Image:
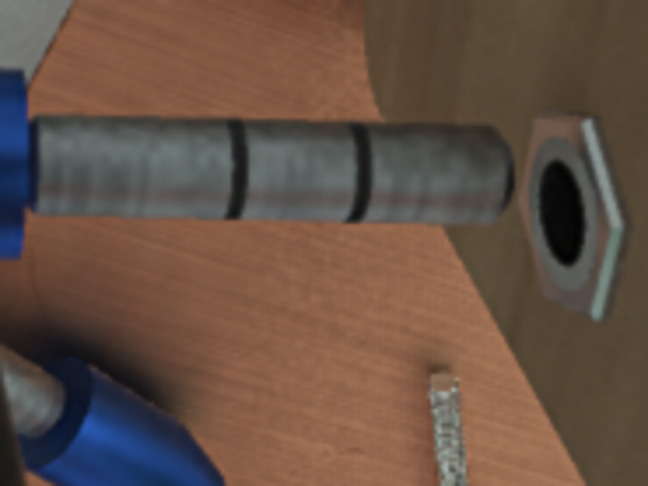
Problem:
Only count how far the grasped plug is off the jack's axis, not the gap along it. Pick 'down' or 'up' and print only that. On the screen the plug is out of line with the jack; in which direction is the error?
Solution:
up
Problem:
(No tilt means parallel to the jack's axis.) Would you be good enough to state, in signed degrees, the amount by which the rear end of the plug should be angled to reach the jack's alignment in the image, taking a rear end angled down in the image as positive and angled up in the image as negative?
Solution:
+5°
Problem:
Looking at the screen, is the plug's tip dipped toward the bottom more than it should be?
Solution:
Yes
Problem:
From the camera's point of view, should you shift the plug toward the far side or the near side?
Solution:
The near side
